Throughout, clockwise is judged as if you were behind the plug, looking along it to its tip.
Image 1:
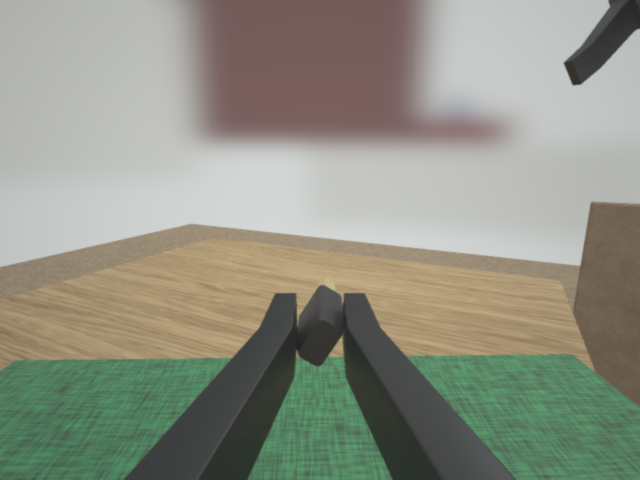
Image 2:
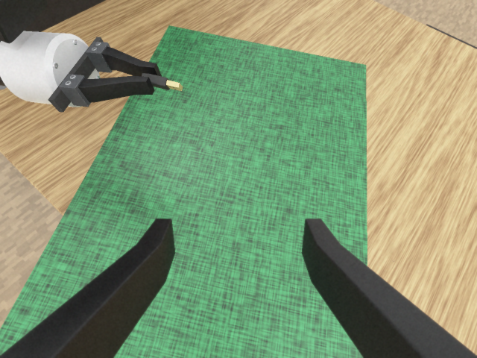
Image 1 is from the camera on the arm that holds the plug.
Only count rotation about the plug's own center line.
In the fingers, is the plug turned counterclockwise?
no
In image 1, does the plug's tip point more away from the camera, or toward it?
away
